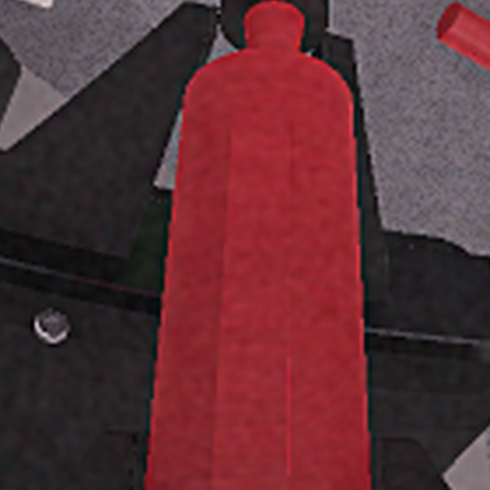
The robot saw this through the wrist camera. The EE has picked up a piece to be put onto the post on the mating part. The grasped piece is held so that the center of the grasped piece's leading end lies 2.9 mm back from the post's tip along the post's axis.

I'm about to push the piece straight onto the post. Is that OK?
Yes. It's lined up and straight, so slide it straight on.
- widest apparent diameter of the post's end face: 39 px
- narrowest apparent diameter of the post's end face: 26 px
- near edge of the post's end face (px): [272, 74]
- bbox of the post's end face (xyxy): [253, 74, 291, 100]
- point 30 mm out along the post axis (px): [266, 306]
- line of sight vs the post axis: 47°
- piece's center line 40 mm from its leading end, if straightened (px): [259, 421]
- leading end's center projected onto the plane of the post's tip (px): [268, 86]
